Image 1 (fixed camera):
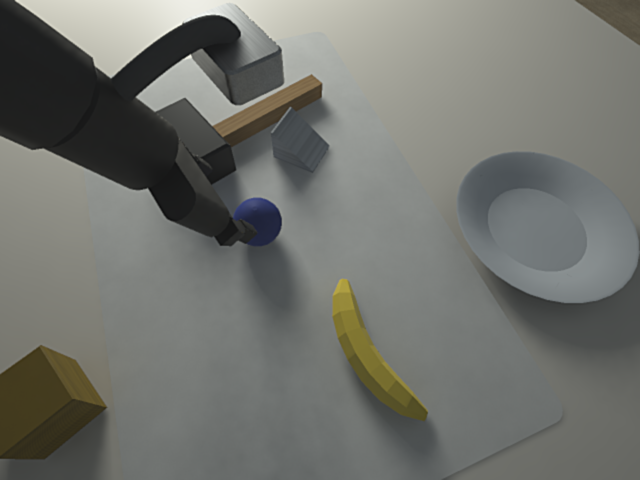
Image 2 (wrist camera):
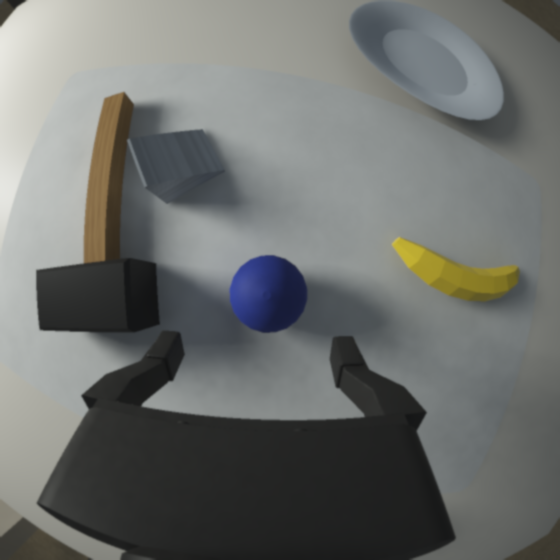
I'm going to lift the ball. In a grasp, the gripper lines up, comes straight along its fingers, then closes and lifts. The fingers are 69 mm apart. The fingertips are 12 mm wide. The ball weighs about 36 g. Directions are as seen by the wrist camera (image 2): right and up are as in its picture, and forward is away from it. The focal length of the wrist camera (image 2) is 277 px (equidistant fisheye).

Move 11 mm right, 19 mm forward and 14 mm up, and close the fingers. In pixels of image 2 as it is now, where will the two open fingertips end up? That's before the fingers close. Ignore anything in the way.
[214, 310] and [345, 313]

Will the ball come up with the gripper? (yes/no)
no

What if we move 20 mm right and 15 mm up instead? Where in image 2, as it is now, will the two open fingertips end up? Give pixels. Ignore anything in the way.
[222, 313] and [372, 315]

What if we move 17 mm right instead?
[217, 345] and [365, 347]

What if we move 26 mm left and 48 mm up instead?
[134, 244] and [274, 244]

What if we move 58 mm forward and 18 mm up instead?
[211, 297] and [315, 300]

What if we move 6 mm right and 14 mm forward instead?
[202, 338] and [336, 341]

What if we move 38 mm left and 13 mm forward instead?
[129, 334] and [251, 342]

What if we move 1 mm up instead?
[182, 340] and [330, 345]

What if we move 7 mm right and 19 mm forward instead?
[206, 336] and [337, 339]
